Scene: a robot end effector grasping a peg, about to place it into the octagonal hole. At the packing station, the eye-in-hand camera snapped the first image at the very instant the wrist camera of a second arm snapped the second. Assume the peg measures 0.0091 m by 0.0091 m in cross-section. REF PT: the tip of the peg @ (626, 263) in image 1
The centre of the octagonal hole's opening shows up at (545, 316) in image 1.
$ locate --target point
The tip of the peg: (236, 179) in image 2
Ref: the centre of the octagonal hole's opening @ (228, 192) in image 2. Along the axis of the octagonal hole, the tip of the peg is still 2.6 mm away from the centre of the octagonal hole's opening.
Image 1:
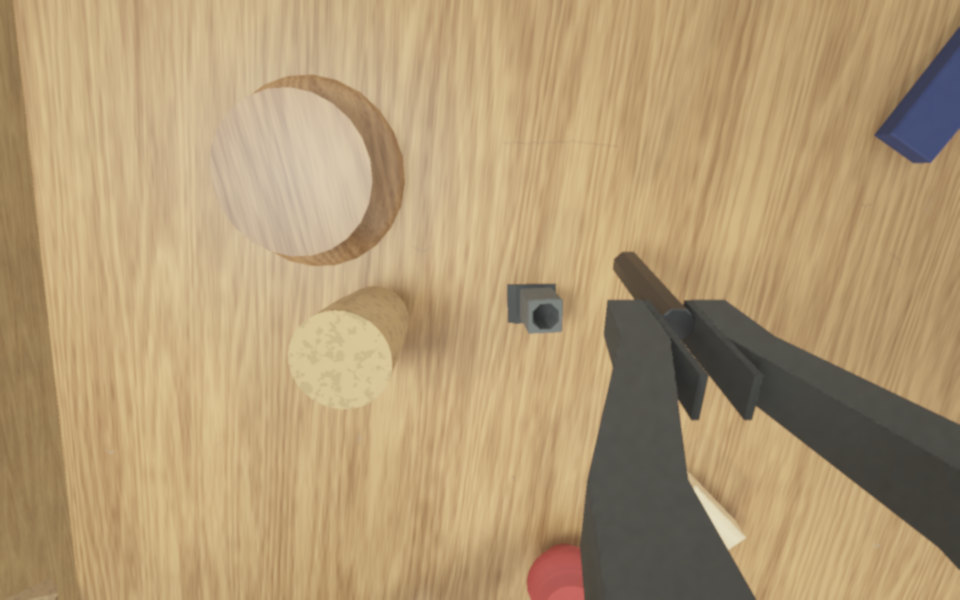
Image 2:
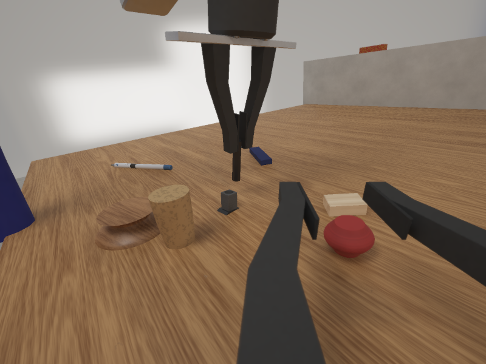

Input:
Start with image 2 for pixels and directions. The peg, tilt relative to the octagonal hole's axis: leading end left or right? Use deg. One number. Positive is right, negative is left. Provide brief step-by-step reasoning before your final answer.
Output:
Leading end at (236, 179)
30 mm back along its center line: (236, 155)
If it were straight, that would be at (235, 154)
The difference has a component of 1.2 px right
At about 0.91 px/mm, that's 1.2 / 0.91 = 1.3 mm
Its tail end leans asin(1.3 / 30) = 2° that way, so its leading end points left
Final answer: -2
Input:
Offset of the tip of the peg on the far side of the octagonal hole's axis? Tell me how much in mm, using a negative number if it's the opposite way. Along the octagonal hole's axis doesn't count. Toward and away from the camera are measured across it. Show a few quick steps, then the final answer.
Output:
Image 2: leading end at (236, 179), octagonal hole at (228, 192)
Image 1: leading end at (626, 263), octagonal hole at (545, 316)
Let g be the gap along the axis, d the offset away from image 2's camera, and s the offset to the right in image 2
s ≈ 8.2 mm
In image 2 it looks 13.8 mm out along the axis: 0.93 g + 0.36 d - 0.01 s = 13.8
In image 1 it looks 32.5 mm across the axis (right is positive): 0.97 d + 0.24 s = 32.5
Solving: g = 2.7 mm, d = 31.5 mm
Final answer: 31.5
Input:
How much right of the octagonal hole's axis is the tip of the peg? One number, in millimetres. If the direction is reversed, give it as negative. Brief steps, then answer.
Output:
Leading end at (236, 179), octagonal hole at (228, 192)
Gap along the axis ≈ 2.6 mm
Pushed straight in, it lands at (236, 182)
Its miss has a component of 7.5 px right
Scale that way ≈ 0.92 px/mm
Offset = 7.5 / 0.92 = 8.2 mm
Final answer: 8.2
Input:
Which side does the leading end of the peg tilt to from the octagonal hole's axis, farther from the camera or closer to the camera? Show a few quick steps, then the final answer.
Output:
If it were straight, the peg would be seen about 72° from end-on
It's seen about 62° from end-on
Its tail end leans 72 - 62 = 10° closer to the camera, so its leading end points farther from the camera
Final answer: Farther
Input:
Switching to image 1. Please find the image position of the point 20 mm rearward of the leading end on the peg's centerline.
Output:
(644, 285)
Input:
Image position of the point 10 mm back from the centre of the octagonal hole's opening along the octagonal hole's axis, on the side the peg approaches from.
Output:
(551, 325)
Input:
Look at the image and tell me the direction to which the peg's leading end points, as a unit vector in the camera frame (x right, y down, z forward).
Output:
[0.00, -0.40, 0.92]
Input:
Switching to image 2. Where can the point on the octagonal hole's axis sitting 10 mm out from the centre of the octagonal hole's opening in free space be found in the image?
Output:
(228, 182)
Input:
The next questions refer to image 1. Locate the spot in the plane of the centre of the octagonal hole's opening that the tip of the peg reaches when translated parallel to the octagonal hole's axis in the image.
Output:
(623, 262)
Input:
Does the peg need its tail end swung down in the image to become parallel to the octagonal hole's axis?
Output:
No
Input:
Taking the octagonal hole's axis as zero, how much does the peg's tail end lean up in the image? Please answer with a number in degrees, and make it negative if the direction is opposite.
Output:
-9
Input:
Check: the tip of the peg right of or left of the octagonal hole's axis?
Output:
Right
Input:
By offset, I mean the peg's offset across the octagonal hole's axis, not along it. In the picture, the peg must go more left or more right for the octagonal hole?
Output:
More left
